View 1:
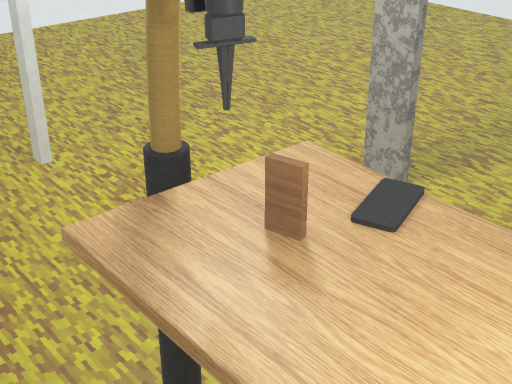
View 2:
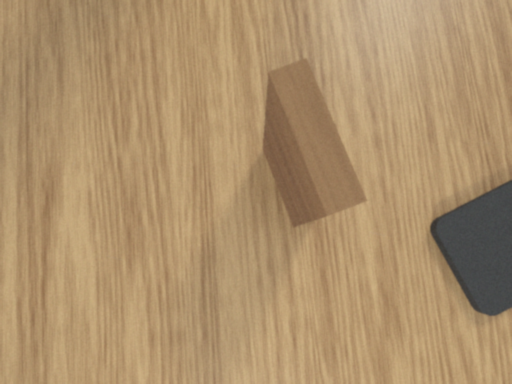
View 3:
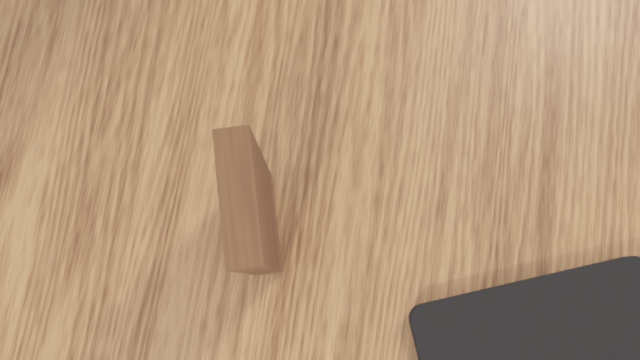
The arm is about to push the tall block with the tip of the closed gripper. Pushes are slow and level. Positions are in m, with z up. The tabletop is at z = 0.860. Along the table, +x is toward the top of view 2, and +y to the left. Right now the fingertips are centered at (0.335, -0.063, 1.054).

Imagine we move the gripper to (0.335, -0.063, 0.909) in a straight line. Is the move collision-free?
Yes
